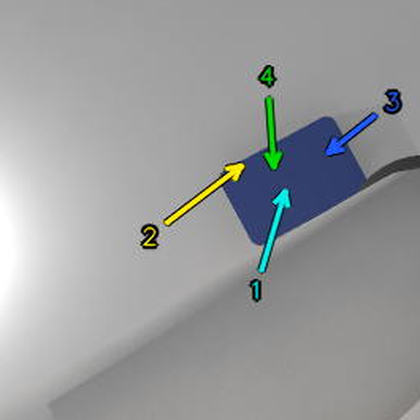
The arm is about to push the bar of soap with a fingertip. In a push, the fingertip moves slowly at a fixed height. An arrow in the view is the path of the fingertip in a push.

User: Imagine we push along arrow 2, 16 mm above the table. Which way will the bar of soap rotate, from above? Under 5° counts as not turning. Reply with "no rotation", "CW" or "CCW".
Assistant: CW
